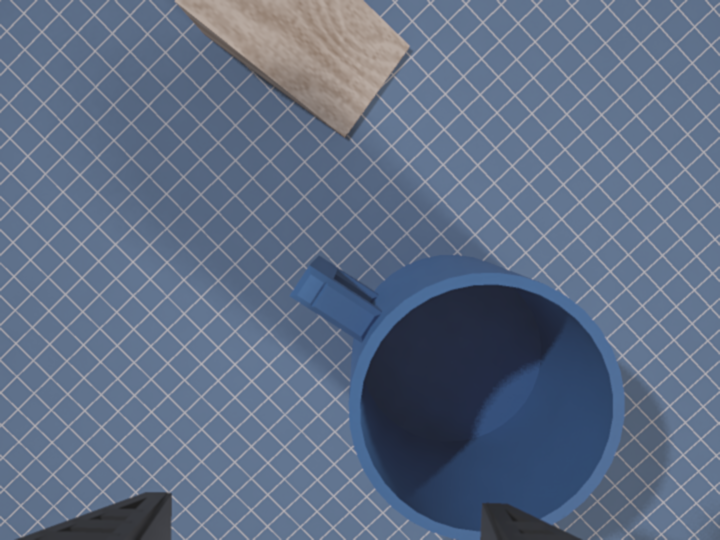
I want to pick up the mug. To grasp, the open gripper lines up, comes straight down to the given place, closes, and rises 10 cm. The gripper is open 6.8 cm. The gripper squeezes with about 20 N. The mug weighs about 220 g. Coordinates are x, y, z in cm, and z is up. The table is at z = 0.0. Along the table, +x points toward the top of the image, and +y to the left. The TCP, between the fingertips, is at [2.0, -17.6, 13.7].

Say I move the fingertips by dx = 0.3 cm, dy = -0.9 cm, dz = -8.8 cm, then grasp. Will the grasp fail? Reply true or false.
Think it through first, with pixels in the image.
Open fingertips: [269, 393] and [458, 399]
Their height above the table: 4.8 cm
Way in: clear.
The fingers overlap it by 3.3 cm from their tips.
Width at the pads: 0.5 cm
Once gripped, the pads press on it about 5° from head-on.
Weight: about 220 g
Center of mass: [449, 362], 3.6 cm horizontally from the middle of where it's gripped
The pads can hold that.
Answer: false

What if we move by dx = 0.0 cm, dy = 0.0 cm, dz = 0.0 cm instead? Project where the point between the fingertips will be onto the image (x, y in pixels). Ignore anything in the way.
[326, 526]
